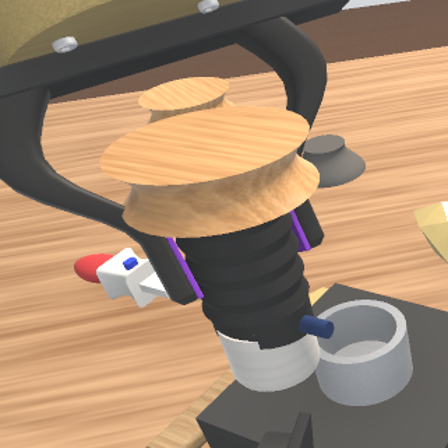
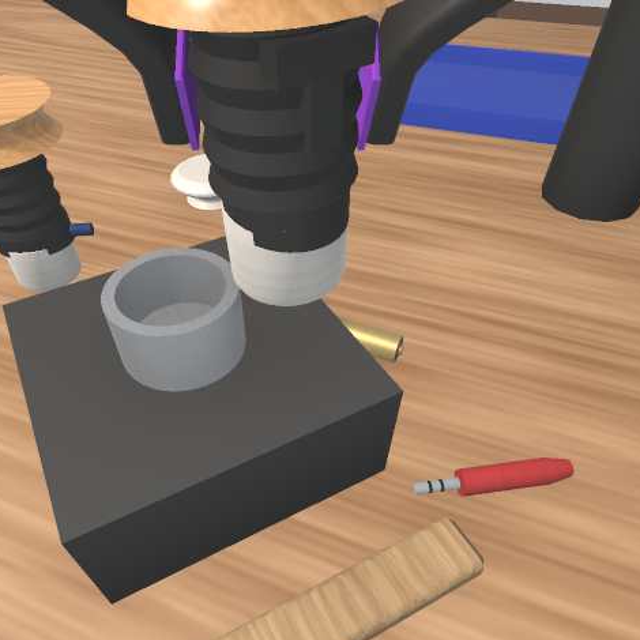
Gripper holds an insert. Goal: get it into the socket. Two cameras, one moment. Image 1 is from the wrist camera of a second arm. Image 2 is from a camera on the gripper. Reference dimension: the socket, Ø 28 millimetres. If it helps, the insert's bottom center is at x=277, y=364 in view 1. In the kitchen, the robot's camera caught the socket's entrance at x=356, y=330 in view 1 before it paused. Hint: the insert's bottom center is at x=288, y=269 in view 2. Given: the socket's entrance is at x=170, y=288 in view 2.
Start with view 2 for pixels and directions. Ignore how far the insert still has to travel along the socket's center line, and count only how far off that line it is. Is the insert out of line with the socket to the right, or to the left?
right
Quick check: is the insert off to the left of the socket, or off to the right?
It's off to the right.
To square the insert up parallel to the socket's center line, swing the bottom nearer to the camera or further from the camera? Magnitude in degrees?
Nearer, 2°
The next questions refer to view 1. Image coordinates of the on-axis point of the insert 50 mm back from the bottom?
x=232, y=220
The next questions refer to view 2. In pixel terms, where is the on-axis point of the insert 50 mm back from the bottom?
x=274, y=37
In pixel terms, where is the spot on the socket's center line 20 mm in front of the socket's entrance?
x=153, y=216
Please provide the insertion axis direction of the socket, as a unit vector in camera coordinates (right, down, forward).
[0.03, 0.65, 0.76]
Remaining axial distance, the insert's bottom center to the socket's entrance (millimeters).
3.1 mm
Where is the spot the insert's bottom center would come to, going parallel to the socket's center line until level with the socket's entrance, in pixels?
x=288, y=280
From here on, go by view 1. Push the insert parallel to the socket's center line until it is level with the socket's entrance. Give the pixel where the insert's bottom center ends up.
x=280, y=371
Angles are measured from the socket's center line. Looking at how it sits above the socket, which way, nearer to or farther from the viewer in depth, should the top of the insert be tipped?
Toward the viewer
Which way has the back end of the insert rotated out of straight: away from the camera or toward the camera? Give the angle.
Away from the camera, 2°
